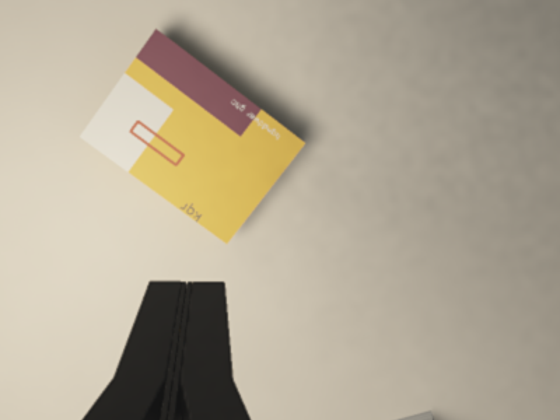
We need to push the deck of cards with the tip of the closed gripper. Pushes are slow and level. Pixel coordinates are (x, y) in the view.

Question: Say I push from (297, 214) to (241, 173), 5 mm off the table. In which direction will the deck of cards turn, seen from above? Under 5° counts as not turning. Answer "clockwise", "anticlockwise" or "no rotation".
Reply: no rotation

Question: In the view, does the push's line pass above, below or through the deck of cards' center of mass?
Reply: Through it

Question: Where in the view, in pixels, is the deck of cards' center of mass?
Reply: (194, 138)

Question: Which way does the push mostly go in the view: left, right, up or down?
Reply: left
